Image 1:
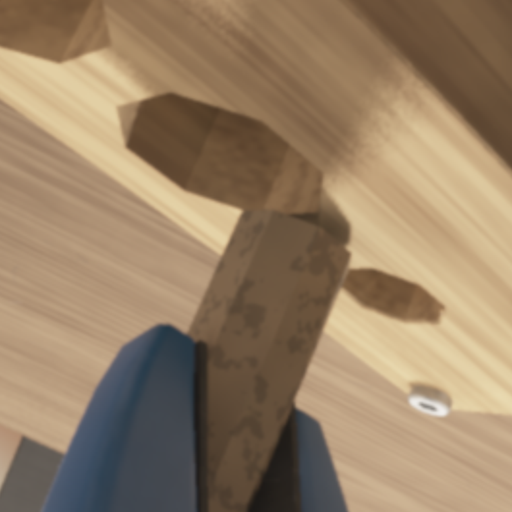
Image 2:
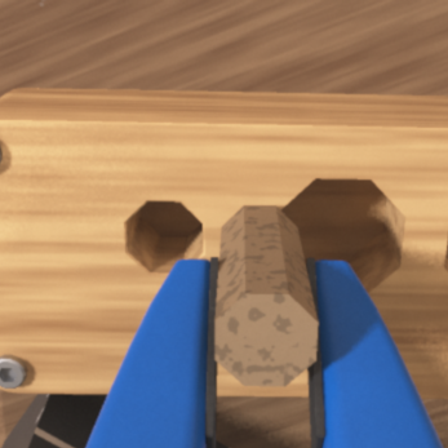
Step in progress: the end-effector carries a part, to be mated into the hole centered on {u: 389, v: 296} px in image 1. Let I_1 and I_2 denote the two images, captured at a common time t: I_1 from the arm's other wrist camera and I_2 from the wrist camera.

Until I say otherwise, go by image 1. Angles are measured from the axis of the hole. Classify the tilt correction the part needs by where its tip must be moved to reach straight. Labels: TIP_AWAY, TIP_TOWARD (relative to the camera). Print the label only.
TIP_AWAY

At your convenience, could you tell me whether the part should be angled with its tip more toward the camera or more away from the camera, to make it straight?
Away

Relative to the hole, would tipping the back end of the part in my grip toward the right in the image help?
Yes

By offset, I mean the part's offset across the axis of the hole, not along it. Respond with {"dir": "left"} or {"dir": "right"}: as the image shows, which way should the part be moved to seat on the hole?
{"dir": "right"}

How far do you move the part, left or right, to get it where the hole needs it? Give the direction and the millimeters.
12.7 mm right

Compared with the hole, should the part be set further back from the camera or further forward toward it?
Further back
